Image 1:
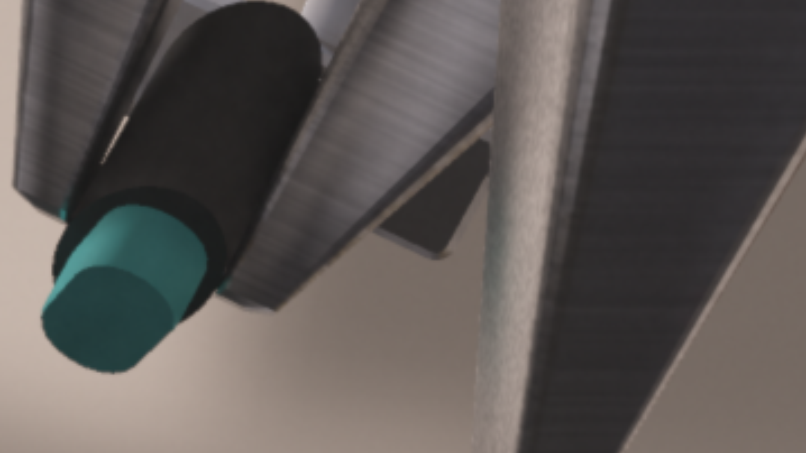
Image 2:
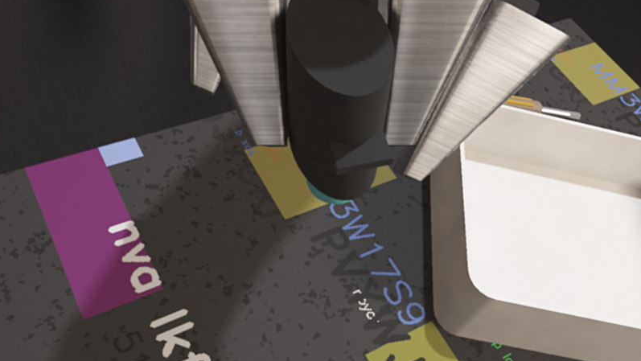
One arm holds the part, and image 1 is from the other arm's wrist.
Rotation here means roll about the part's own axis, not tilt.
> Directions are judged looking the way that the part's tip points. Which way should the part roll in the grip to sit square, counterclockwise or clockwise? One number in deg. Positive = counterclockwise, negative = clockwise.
-13

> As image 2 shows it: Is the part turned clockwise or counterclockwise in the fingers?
Counterclockwise

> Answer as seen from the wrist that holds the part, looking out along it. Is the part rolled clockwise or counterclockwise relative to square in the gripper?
Counterclockwise

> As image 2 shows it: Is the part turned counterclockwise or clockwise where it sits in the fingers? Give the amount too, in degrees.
Counterclockwise, 13°
